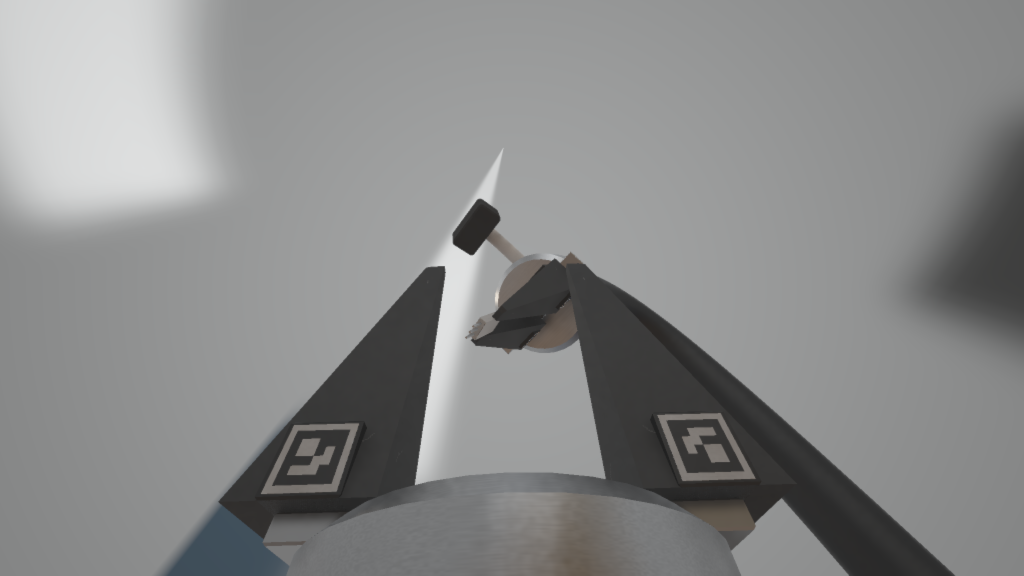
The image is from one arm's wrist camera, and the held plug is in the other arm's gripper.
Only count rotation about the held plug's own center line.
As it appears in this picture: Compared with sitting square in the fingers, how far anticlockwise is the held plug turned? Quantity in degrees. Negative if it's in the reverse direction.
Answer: 8

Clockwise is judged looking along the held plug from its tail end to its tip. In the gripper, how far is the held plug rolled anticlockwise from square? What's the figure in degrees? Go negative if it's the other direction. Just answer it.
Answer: -8

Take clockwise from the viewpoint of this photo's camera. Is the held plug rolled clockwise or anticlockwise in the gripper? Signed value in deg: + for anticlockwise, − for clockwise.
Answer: 8
